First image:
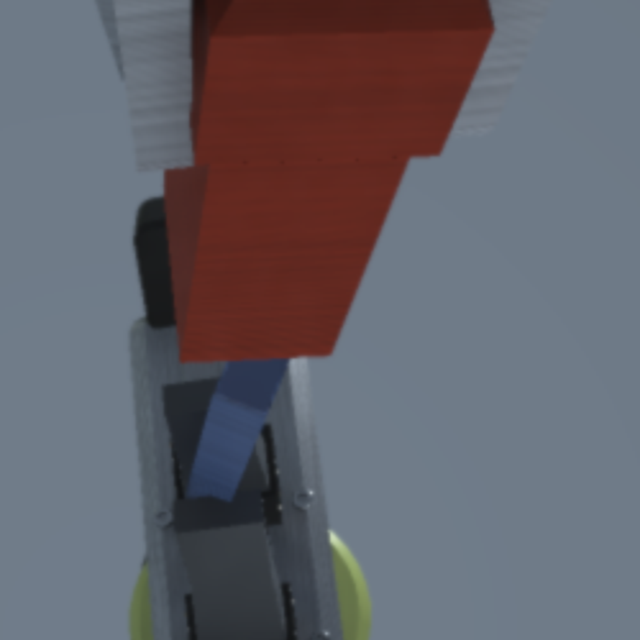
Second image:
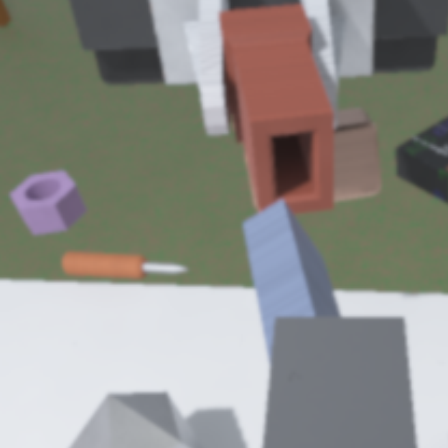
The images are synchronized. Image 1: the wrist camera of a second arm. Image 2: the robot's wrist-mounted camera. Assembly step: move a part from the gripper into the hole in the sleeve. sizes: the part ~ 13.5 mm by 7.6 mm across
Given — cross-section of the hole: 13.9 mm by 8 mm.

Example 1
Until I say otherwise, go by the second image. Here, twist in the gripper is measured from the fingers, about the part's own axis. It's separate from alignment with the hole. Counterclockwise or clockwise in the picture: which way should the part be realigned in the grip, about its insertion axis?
clockwise
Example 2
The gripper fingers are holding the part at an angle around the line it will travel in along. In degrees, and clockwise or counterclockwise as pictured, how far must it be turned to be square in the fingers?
27 degrees, clockwise
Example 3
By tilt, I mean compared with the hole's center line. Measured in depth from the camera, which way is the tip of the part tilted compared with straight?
Away from the camera
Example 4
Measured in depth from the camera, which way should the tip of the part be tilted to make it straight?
Toward the camera
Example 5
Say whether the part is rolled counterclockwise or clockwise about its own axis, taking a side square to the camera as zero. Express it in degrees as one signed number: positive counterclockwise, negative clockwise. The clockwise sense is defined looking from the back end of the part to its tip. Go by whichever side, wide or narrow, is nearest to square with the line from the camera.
+19
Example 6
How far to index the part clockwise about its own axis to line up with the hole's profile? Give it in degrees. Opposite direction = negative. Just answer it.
+27
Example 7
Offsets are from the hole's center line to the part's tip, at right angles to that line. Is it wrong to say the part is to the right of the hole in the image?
Yes
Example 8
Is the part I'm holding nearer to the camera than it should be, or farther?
It's nearer than it should be.
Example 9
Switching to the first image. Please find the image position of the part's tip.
(258, 360)
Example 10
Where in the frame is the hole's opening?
(245, 268)
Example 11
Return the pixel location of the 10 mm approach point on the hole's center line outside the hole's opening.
(233, 321)
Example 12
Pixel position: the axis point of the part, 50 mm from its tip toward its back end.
(216, 480)
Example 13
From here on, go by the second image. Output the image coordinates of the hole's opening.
(294, 168)
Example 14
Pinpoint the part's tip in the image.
(284, 239)
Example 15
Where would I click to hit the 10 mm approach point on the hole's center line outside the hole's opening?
(303, 198)
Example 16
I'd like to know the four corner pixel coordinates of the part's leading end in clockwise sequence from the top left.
(242, 221), (282, 197), (323, 257), (285, 278)
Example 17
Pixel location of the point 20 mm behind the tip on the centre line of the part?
(302, 312)
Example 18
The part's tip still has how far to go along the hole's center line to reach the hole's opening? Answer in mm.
28 mm
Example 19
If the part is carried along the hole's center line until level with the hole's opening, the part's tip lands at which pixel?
(261, 147)
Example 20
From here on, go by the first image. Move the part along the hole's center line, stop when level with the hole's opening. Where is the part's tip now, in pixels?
(296, 224)
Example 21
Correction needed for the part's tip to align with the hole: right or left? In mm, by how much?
Left, 4 mm
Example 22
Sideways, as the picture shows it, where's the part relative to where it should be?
Too far right
